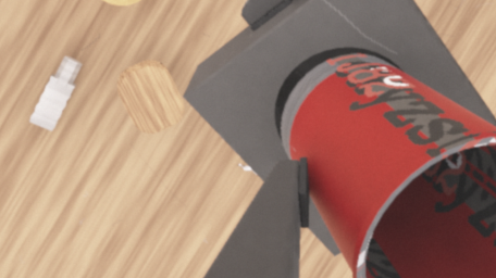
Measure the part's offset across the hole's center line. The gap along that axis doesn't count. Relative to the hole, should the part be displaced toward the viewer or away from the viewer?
Away from the viewer
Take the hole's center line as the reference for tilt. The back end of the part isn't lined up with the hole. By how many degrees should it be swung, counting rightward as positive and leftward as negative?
-19°
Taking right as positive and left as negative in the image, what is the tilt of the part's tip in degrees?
-19°
